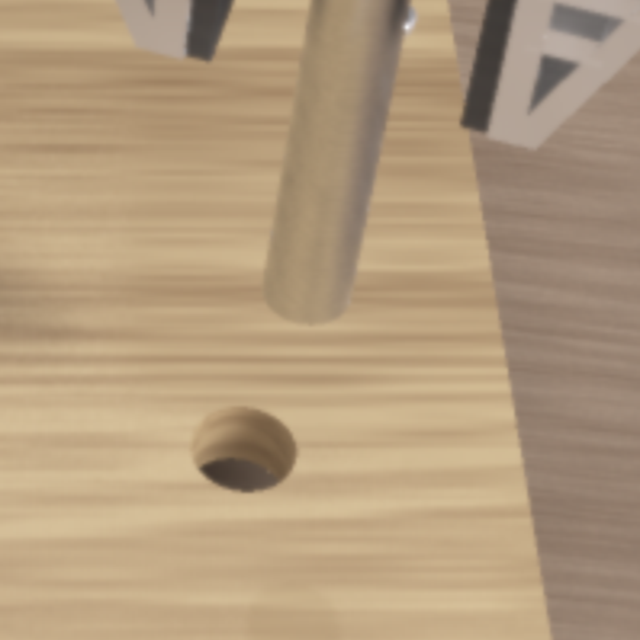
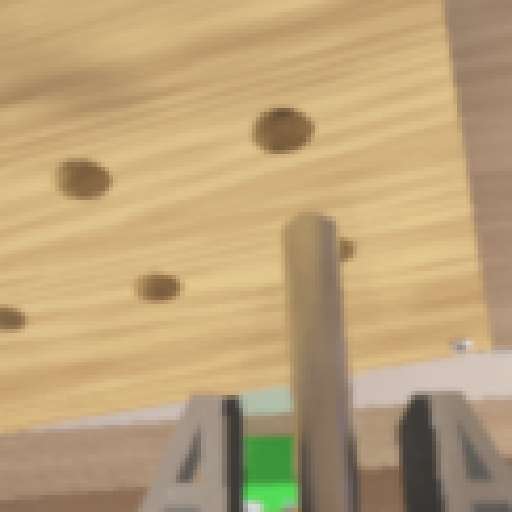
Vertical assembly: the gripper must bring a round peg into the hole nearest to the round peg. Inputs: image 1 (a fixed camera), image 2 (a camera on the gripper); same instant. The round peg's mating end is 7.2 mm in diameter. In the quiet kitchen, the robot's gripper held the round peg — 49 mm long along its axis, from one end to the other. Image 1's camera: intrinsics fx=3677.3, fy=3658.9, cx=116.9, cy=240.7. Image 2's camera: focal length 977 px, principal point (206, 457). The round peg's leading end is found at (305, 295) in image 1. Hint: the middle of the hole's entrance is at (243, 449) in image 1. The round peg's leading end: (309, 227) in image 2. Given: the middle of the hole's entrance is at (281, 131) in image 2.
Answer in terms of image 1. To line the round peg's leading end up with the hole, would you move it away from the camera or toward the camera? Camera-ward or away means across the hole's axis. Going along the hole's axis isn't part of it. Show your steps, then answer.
Image 1: tip at (305, 295), hole at (243, 449)
Image 2: tip at (309, 227), hole at (281, 131)
Let g be the gap along the axis, d the offset away from image 1's camera, and s the offset to the right in image 1
s ≈ 2.8 mm
In image 1 it looks 12.9 mm out along the axis: 0.61 g + 0.79 d - 0.01 s = 12.9
In image 2 it looks 11.9 mm out along the axis: 0.75 g - 0.67 d + 0.01 s = 11.9
Solving: g = 18.0 mm, d = 2.5 mm
So: Toward

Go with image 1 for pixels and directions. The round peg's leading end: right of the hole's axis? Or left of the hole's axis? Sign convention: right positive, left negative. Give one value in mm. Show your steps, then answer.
Tip at (305, 295), hole at (243, 449)
Gap along the axis ≈ 18.1 mm
Pushed straight in, it lands at (280, 432)
Its miss has a component of 33.4 px right
Scale that way ≈ 12.08 px/mm
Offset = 33.4 / 12.08 = 2.8 mm
So: 2.8

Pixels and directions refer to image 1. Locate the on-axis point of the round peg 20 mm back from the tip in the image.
(337, 127)

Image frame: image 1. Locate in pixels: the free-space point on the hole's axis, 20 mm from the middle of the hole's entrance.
(270, 296)

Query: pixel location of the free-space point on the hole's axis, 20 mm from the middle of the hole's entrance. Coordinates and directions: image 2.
(288, 252)

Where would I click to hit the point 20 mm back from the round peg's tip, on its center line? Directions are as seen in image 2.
(319, 364)

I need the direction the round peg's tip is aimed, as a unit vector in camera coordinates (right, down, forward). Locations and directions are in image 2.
[-0.02, -0.92, 0.40]

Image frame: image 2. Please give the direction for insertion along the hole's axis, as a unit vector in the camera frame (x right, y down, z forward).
[-0.02, -0.92, 0.40]

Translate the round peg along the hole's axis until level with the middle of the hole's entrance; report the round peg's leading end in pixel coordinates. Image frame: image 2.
(301, 117)

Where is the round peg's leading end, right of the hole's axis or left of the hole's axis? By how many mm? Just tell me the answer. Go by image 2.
2.8 mm right

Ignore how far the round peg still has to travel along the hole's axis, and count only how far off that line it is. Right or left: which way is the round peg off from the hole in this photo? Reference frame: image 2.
It's off to the right.
